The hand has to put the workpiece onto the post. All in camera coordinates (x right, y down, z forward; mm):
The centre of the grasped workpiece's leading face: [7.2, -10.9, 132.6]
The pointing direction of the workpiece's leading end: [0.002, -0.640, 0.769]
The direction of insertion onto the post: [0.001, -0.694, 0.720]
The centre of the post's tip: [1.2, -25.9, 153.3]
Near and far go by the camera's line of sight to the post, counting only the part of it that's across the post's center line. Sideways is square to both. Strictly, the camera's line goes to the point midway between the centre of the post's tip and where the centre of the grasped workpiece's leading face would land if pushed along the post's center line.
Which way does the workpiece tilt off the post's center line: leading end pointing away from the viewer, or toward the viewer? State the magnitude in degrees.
away, 4°
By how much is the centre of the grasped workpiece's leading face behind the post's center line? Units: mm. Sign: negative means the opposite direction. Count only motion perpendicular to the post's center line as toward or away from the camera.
-3
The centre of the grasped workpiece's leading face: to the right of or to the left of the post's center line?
right
